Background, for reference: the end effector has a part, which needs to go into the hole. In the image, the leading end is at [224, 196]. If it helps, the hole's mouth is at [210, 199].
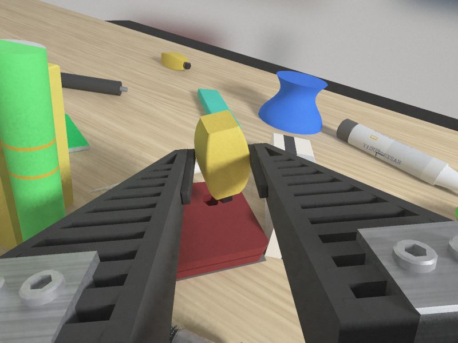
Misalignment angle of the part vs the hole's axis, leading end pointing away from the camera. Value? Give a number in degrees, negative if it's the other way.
9
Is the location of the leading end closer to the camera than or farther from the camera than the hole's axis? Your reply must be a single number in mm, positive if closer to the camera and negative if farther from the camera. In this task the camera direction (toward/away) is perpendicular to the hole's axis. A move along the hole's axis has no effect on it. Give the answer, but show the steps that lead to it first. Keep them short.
Leading end at [224, 196], hole at [210, 199]
Gap along the axis ≈ 11.7 mm
Pushed straight in, it lands at [219, 215]
Its miss has a component of 12.3 px closer to the camera
Scale that way ≈ 1.61 px/mm
Offset = 12.3 / 1.61 = 7.6 mm
So: 7.6
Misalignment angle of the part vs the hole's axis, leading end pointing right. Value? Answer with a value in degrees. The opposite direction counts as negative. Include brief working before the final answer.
Leading end at [224, 196]
30 mm back along its center line: [220, 140]
If it were straight, that would be at [243, 136]
The difference has a component of 21.0 px left
At about 2.87 px/mm, that's 21.0 / 2.87 = 7.3 mm
Its tail end leans asin(7.3 / 30) = 14° that way, so its leading end points right
So: 14
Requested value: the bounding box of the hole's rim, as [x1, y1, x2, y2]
[202, 193, 218, 205]
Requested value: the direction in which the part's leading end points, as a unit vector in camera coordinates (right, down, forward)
[0.04, 0.70, 0.72]
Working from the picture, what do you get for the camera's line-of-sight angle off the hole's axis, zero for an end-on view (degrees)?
46
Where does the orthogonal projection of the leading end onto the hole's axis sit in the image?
[215, 180]
